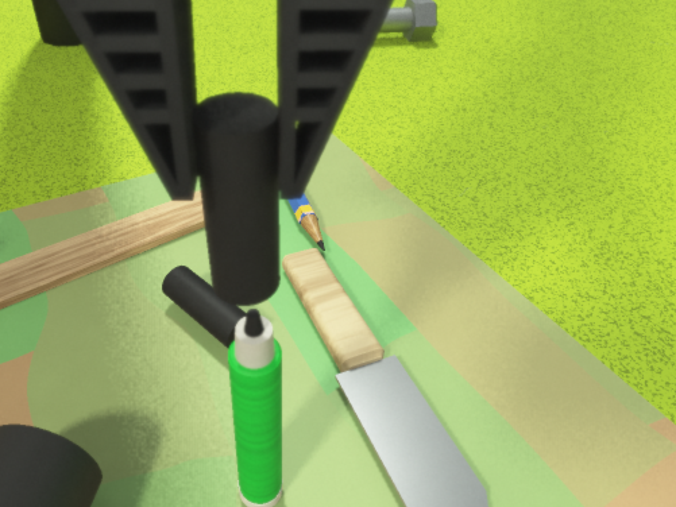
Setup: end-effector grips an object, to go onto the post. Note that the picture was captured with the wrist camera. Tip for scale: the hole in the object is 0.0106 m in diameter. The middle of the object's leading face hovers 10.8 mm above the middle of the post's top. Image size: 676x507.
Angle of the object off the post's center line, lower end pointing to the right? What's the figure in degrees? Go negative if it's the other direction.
1
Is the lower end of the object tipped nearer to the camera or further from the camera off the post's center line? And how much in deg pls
2° further
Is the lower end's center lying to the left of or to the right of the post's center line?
Left
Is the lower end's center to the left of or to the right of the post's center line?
Left
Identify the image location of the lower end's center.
(246, 280)
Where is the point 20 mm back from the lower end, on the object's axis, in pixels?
(240, 201)
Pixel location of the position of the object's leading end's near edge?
(247, 307)
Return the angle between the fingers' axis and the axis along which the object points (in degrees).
9
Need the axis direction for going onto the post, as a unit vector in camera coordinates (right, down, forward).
[0.01, 0.82, 0.58]
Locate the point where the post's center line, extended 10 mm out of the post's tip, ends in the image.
(251, 279)
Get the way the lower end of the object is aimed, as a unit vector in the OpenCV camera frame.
[0.02, 0.80, 0.60]
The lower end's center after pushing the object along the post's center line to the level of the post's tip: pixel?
(248, 317)
